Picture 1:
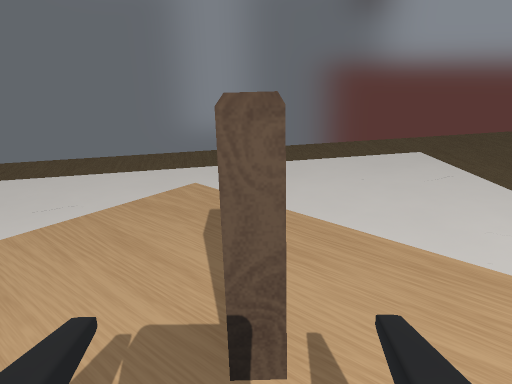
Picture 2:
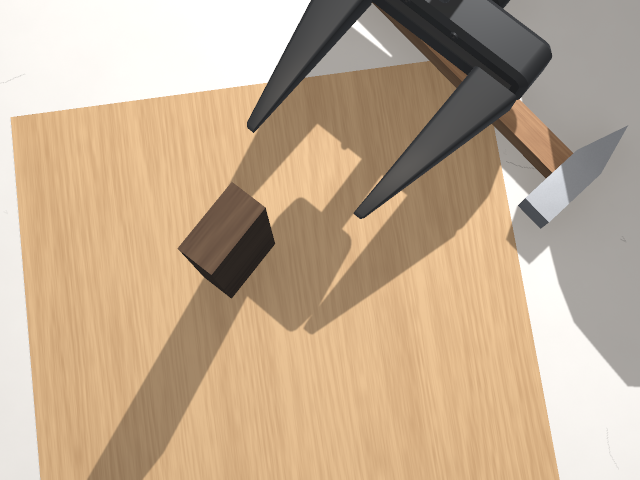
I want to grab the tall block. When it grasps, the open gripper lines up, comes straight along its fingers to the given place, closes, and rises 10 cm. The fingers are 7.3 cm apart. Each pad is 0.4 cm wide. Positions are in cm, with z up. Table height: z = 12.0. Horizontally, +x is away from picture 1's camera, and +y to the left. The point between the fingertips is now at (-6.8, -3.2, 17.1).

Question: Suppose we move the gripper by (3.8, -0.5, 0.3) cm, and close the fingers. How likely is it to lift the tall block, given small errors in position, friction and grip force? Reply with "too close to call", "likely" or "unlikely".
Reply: too close to call

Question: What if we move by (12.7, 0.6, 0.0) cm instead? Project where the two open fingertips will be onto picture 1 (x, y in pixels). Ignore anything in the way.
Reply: (168, 182) and (303, 179)

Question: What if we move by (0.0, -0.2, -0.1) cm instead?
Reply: (104, 325) and (382, 323)

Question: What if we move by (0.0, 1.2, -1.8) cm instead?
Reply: (64, 378) and (328, 378)

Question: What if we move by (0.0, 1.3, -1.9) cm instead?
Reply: (60, 381) and (323, 381)

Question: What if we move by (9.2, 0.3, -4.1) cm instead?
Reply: (168, 281) and (315, 279)

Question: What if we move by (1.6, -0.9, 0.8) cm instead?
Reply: (144, 265) and (394, 263)

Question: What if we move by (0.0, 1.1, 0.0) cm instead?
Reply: (54, 323) and (331, 321)

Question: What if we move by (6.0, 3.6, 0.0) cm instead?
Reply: (58, 233) and (242, 231)
